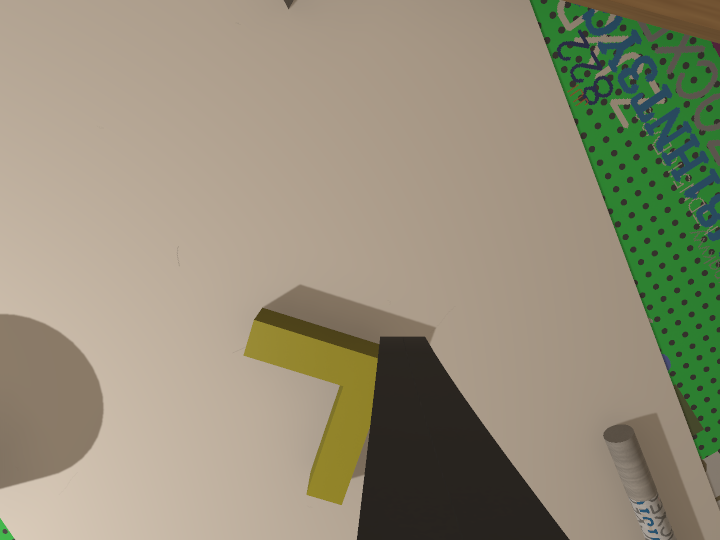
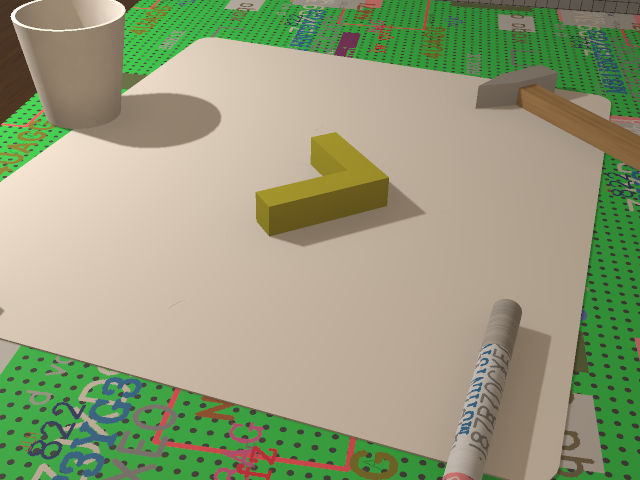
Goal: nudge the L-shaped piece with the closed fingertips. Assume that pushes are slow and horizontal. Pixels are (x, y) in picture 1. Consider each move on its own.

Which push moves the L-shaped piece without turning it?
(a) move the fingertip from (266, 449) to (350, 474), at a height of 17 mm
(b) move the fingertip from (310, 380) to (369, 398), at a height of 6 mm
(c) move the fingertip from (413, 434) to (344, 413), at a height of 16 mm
(b)

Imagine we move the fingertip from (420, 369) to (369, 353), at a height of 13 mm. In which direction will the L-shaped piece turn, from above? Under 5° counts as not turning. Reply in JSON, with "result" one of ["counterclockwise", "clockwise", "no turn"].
{"result": "counterclockwise"}

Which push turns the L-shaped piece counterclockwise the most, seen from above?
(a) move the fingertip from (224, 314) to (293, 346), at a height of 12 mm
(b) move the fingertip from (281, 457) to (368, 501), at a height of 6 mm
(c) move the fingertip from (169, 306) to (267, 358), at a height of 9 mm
(b)

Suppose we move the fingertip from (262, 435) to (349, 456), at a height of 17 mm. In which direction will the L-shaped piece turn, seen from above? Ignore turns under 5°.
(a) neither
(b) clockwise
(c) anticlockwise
c

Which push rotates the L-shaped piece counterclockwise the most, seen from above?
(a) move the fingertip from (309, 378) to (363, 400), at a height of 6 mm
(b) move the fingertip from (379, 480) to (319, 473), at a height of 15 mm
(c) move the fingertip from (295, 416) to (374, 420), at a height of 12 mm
(c)

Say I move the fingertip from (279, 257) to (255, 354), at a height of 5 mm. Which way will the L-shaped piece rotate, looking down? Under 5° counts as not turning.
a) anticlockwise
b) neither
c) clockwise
a
